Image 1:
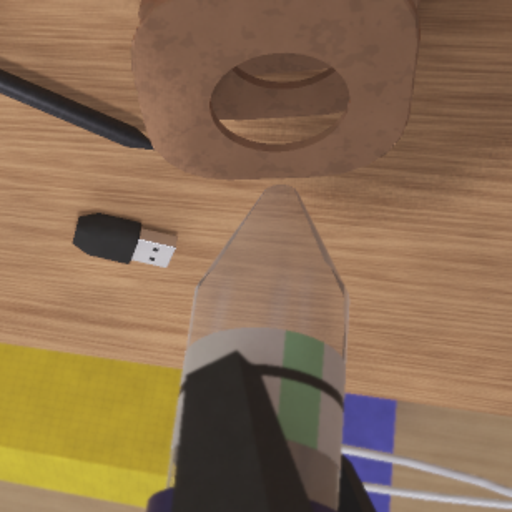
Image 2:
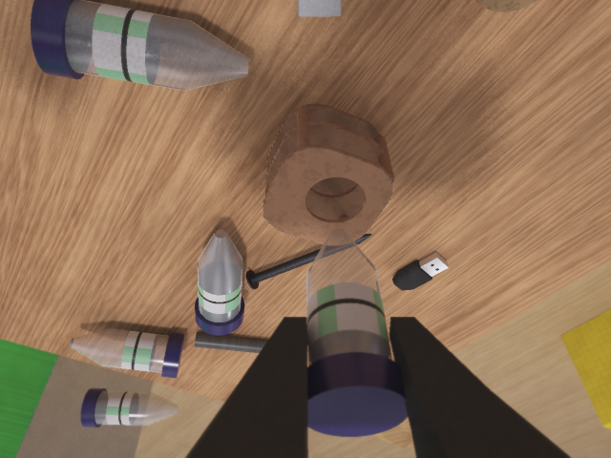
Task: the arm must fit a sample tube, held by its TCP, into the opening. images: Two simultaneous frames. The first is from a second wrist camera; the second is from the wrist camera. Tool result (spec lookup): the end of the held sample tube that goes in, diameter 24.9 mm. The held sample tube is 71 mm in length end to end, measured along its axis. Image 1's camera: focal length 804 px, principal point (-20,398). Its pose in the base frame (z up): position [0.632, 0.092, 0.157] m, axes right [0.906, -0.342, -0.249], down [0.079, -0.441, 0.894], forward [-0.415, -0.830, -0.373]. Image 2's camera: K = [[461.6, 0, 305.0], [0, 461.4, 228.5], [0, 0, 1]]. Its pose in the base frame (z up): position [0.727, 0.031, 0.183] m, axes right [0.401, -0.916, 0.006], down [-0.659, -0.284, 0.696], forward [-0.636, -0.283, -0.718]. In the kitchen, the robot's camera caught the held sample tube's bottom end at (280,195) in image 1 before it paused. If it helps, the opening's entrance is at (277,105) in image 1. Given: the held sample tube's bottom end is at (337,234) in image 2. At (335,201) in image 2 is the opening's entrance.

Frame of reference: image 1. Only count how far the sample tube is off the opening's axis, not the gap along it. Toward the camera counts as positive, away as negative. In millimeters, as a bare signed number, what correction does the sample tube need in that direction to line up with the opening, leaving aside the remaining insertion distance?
-2.1
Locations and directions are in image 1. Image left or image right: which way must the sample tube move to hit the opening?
Image left
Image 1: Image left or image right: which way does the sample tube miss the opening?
Image right
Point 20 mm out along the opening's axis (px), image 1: (265,187)
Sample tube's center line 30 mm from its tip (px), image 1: (265,340)
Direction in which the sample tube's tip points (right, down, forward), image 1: [0.23, -0.89, 0.39]
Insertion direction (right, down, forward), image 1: [0.25, -0.89, 0.37]
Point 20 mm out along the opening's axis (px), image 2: (338,234)
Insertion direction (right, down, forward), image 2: [-0.01, -0.70, 0.72]
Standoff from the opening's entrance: 23.5 mm
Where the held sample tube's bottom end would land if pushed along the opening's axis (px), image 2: (334,195)
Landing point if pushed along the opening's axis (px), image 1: (293,97)
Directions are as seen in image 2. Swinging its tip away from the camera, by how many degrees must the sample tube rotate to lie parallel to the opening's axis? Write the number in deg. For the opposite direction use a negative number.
-1.3
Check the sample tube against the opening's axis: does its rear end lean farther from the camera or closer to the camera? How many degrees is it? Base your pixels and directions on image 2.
Closer, 1.3°
